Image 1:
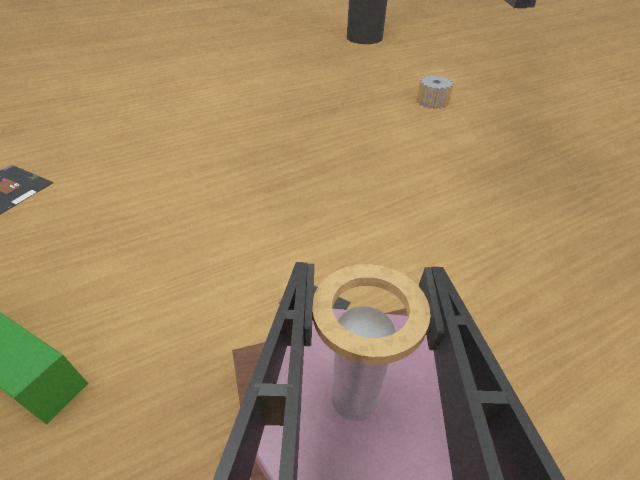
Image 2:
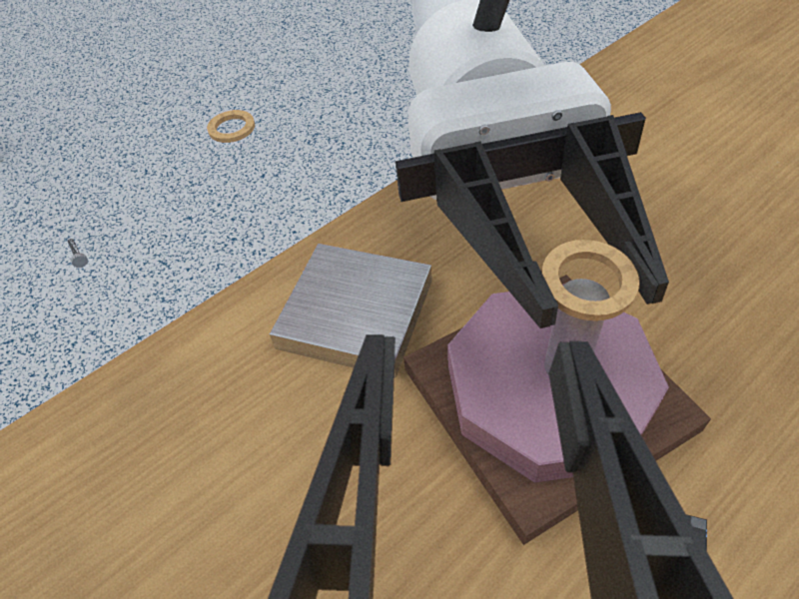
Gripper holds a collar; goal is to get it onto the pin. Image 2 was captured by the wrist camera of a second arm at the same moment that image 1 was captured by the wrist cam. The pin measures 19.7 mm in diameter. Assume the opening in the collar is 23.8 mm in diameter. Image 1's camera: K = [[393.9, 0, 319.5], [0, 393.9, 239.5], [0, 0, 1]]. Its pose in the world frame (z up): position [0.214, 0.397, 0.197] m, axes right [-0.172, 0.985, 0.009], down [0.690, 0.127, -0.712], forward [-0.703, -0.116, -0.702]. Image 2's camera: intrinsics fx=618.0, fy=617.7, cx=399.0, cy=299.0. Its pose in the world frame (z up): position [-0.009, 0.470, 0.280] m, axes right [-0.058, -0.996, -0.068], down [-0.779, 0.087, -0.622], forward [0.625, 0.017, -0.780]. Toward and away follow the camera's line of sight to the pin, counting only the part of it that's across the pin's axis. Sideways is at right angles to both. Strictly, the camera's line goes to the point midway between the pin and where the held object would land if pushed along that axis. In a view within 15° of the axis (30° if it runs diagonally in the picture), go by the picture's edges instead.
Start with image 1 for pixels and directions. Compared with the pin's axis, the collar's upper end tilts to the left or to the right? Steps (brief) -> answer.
Leading end at [369, 314]
10 mm back along its center line: [372, 292]
If it were straight, that would be at [372, 294]
The difference has a component of 1.0 px to the left
At about 3.4 px/mm, that's 1.0 / 3.4 = 0.3 mm
Its upper end leans asin(0.3 / 10) = 2° that way, so its leading end points to the right
Answer: left
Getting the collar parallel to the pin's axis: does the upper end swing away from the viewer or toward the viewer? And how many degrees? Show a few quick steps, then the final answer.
If it were straight, the collar would be seen about 35° from end-on
It's seen about 39° from end-on
Its upper end leans 39 - 35 = 4° away from the viewer, so its leading end points toward the viewer
Answer: toward, 4°
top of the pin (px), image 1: [365, 330]
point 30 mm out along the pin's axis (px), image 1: [375, 271]
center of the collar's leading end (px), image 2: [587, 282]
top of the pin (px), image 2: [584, 297]
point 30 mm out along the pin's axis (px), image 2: [598, 245]
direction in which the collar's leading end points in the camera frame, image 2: [0.04, 0.58, 0.81]
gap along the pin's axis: 9.5 mm
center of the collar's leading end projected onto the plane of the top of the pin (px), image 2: [583, 297]
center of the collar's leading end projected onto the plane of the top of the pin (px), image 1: [366, 330]
